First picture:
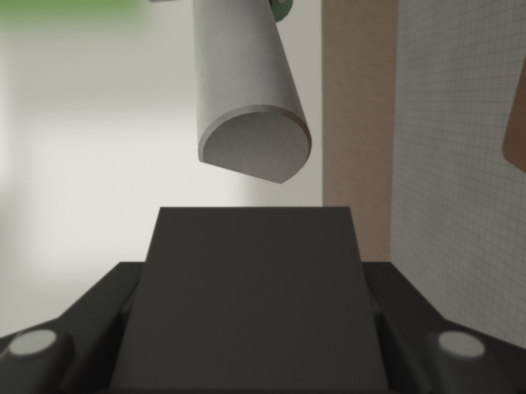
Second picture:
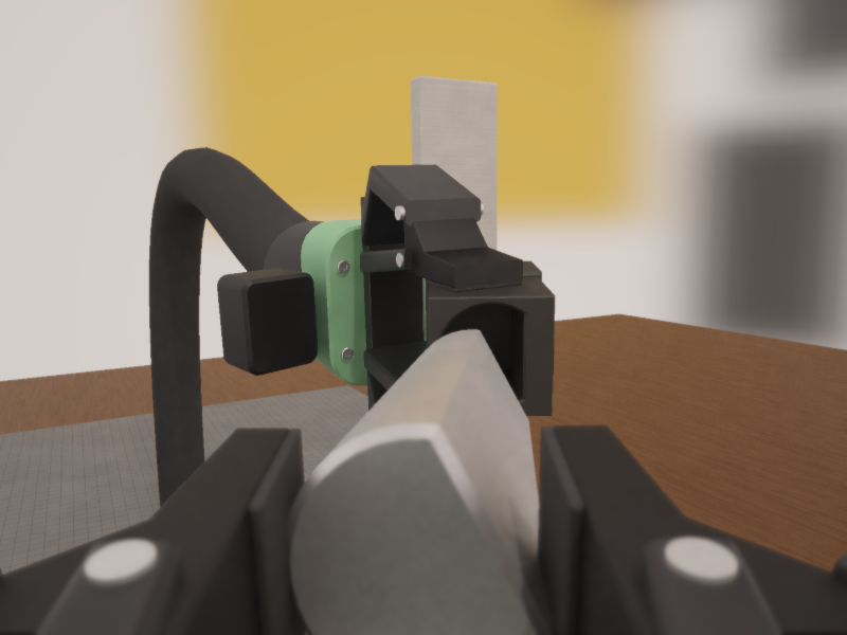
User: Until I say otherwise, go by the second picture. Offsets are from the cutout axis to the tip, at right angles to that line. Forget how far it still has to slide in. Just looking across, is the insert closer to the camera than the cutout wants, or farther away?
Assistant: closer

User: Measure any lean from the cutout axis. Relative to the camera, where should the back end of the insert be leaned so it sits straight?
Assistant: Away from the camera

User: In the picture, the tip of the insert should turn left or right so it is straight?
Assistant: left

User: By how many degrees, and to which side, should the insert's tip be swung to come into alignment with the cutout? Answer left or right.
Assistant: 4.3 degrees, left

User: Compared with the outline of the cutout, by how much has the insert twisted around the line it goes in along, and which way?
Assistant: Anticlockwise, 28.3°.

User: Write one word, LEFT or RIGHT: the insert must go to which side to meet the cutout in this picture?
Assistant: RIGHT
